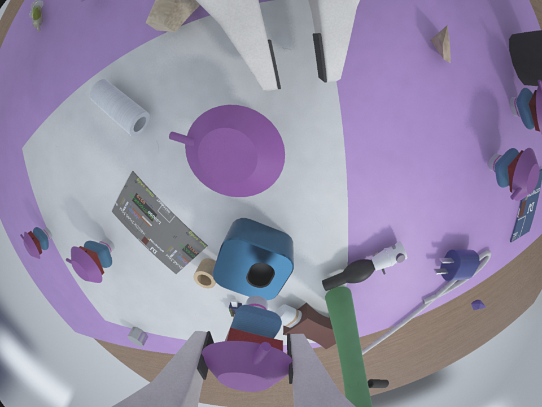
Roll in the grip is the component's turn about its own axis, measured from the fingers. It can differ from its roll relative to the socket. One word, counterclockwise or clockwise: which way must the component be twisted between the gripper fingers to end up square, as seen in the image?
counterclockwise

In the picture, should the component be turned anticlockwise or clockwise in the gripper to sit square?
anticlockwise

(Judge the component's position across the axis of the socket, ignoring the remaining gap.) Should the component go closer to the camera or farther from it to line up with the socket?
Closer

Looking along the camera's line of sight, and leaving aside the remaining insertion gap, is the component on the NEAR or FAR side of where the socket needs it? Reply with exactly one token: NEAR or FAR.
FAR

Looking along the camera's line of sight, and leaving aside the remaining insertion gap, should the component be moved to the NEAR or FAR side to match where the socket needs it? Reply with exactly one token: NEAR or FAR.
NEAR

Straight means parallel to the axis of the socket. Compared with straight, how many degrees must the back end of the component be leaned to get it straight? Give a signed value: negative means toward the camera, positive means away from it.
+2°

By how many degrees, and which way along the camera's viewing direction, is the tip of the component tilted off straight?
2° away from the camera

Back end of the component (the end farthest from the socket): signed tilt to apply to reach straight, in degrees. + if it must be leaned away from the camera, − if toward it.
2°
